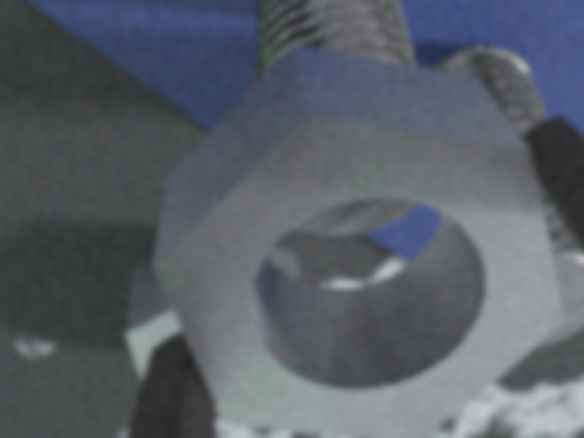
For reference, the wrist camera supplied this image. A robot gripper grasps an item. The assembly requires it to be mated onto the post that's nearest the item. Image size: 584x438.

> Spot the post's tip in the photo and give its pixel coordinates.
x=345, y=176

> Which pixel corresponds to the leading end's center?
x=347, y=205

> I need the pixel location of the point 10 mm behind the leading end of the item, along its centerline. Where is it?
x=360, y=258

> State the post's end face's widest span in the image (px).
171

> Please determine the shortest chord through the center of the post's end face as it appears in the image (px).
125

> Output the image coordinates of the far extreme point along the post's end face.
x=350, y=234

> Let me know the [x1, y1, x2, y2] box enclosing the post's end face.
[259, 109, 430, 235]

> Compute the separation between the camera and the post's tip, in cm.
9.4 cm

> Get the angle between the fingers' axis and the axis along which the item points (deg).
0.0

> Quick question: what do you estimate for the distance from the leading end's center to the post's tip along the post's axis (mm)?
4

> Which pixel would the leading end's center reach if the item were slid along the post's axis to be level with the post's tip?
x=344, y=176

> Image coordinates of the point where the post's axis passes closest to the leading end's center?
x=348, y=205

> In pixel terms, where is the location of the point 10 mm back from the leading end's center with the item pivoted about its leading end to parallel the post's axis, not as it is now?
x=354, y=279

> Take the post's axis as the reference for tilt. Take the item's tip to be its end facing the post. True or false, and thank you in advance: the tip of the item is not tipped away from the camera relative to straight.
False

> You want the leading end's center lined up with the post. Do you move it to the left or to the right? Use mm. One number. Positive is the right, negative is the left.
0
